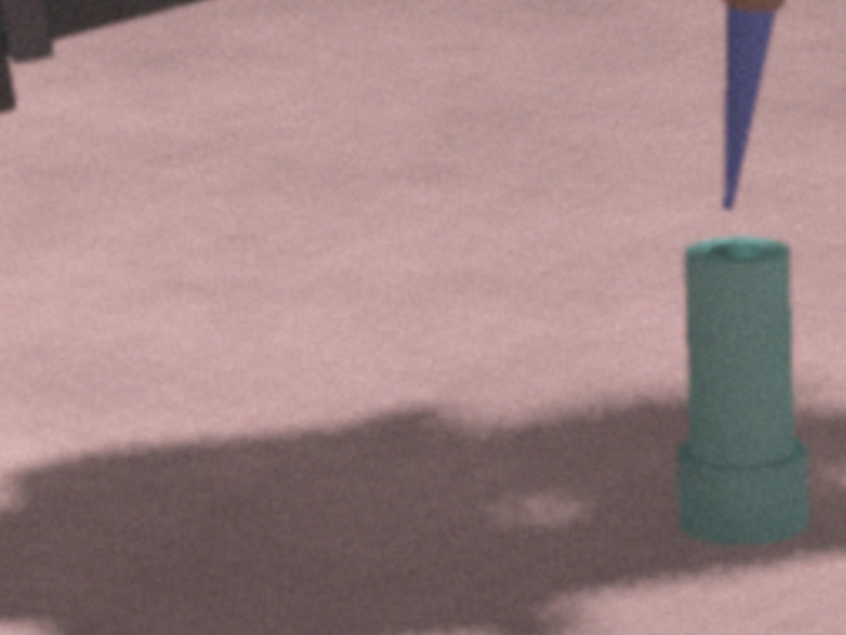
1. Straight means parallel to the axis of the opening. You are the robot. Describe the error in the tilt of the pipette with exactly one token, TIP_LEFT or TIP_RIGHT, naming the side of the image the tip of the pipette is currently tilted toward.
TIP_LEFT

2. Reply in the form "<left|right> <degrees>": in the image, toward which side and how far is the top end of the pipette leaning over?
right 8

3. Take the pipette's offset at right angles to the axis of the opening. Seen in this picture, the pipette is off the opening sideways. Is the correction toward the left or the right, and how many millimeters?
Toward the right, 1.2 mm

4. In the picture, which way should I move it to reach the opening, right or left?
right

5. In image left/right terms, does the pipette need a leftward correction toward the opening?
No

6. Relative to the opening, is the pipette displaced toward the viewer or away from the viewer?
Toward the viewer
